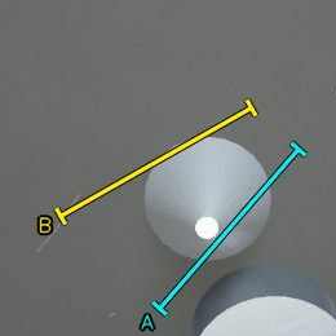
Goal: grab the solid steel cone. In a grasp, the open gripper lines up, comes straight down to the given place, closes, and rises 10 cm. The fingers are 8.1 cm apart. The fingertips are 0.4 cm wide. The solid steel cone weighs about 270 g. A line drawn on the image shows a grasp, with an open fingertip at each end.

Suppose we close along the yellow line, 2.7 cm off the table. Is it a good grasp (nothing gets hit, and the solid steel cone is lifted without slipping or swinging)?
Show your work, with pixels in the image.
Open fingertips: [60, 216] and [251, 107]
Way in: clear.
Between the pads: nothing. They close 1.4 cm to the side of it.
Answer: No
